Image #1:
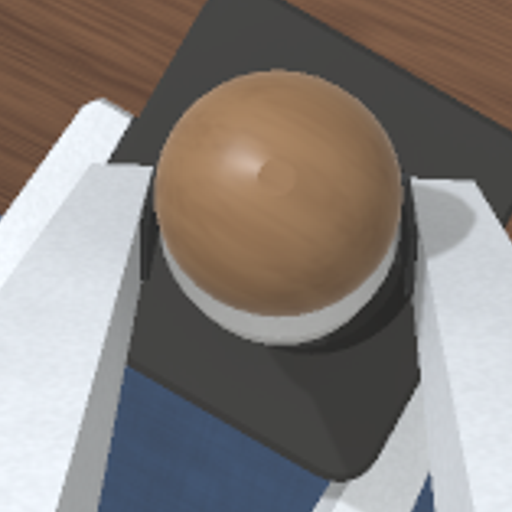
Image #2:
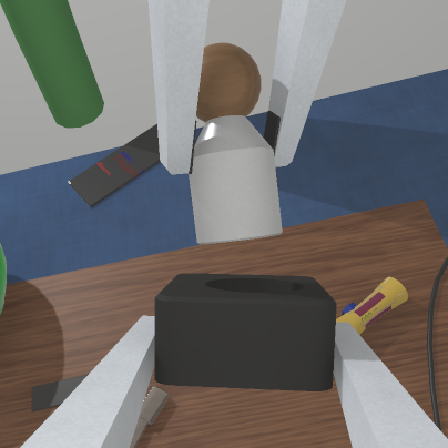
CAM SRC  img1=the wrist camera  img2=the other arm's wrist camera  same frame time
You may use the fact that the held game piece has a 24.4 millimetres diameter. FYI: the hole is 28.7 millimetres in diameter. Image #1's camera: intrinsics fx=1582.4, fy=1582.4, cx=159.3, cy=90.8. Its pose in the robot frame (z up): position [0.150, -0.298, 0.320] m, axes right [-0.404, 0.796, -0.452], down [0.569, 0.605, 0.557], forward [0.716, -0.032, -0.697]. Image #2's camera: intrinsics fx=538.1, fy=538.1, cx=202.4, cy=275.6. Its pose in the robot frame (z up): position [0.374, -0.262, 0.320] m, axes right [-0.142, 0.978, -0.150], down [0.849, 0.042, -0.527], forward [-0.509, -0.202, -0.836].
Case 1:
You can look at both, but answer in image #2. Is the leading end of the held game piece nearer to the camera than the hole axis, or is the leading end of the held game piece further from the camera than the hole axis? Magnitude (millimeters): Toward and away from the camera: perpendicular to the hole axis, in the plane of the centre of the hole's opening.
2.7 mm nearer
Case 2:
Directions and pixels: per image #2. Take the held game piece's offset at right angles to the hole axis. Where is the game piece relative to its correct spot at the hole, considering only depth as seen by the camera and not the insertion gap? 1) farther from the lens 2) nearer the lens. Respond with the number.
2
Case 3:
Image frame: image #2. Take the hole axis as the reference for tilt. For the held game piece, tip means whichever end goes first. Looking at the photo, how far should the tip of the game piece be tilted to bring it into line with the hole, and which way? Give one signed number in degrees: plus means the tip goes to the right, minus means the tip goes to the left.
-8.1°
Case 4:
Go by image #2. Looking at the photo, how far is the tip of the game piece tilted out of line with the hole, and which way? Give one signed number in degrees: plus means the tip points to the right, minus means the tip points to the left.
8.1°
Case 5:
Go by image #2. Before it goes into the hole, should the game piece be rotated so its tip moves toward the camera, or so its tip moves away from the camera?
It should be rotated so its tip moves away from the camera.
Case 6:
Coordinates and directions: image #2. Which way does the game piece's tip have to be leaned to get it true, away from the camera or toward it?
Away
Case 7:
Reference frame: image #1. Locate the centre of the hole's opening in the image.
[310, 237]
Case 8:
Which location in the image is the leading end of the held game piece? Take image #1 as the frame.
[279, 237]
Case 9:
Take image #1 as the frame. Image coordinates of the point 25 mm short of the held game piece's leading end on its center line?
[278, 214]
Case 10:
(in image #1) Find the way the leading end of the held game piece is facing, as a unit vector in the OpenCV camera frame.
[0.08, 0.18, 0.98]
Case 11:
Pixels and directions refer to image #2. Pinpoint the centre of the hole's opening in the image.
[254, 284]
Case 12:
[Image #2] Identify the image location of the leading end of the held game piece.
[239, 239]
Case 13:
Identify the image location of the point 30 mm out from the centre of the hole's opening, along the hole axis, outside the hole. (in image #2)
[257, 180]
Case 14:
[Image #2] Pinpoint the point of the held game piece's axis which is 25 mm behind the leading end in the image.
[229, 150]
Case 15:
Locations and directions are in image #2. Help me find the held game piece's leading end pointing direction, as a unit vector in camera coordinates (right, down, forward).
[0.12, 0.99, 0.09]
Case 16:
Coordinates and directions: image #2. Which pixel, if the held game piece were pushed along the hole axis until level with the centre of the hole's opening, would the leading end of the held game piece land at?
[238, 285]
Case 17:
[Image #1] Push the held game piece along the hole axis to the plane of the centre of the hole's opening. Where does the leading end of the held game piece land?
[268, 237]
